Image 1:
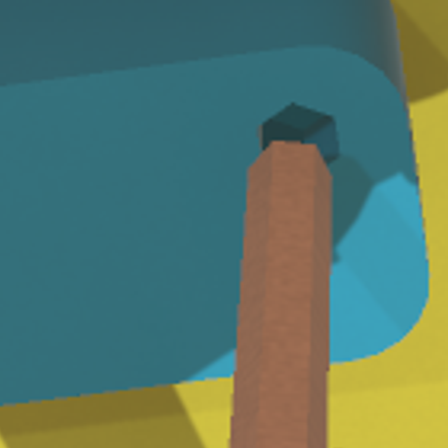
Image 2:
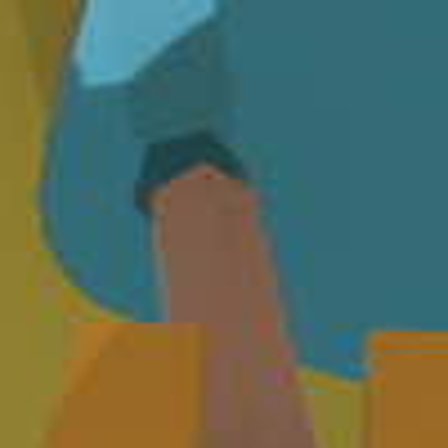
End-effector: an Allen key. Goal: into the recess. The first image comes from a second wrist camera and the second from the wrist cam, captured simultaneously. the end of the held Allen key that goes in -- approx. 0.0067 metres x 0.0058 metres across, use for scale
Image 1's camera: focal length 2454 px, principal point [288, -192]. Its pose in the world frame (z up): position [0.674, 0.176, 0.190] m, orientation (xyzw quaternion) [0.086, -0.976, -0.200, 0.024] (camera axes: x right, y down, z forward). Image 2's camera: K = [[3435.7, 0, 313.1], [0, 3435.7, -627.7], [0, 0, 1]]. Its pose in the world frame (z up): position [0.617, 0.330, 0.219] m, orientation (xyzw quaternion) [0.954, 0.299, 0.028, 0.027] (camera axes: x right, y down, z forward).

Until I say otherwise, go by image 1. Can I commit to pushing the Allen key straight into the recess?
Not yet. Swing the Allen key's back end 2° to the right and 2° toward the viewer, pivoting on its tip. Twist it 15° clockwise, as seen from its back end. Shift the Allen key 0.7 mm to the right. Then guide it straight in.
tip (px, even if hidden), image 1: [290, 170]
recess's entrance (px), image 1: [298, 141]
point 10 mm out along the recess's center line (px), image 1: [300, 208]
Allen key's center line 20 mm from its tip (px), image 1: [283, 325]
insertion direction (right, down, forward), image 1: [-0.01, -0.39, 0.92]
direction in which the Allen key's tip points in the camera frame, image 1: [0.03, -0.43, 0.90]
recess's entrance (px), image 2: [191, 187]
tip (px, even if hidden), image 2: [202, 216]
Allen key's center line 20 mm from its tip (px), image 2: [223, 326]
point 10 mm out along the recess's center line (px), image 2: [191, 241]
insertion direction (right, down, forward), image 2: [-0.04, -0.07, 1.00]
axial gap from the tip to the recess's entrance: 4.4 mm
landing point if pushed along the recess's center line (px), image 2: [201, 193]
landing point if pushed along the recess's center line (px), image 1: [289, 141]
